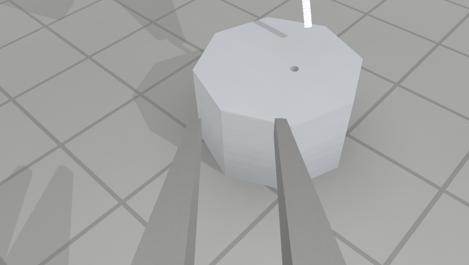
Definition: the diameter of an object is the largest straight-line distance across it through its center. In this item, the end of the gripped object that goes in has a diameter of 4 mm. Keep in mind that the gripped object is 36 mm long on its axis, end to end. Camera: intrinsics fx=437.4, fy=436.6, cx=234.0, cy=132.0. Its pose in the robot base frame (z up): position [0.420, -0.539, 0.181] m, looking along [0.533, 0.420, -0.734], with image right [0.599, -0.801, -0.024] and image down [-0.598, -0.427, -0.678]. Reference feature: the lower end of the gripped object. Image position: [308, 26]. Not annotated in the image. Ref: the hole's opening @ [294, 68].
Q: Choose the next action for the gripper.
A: Swing the gripped object's tail end 11 degrees right and 17 degrees towards the camera, pivoting on its tip. Move the gripped object 4.7 mm left and 20.1 mm towards the camera. Then guide it straight in.
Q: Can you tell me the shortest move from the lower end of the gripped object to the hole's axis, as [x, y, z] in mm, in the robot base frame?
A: [-20.0, -5.0, 0.0]
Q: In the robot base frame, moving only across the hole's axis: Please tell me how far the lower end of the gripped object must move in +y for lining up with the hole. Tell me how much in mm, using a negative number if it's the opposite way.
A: -5.0
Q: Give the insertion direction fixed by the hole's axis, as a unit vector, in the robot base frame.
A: [0.00, 0.00, -1.00]
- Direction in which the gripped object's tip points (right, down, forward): [0.17, 0.86, 0.48]
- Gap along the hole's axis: 12.0 mm
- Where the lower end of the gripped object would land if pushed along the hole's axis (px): [306, 45]
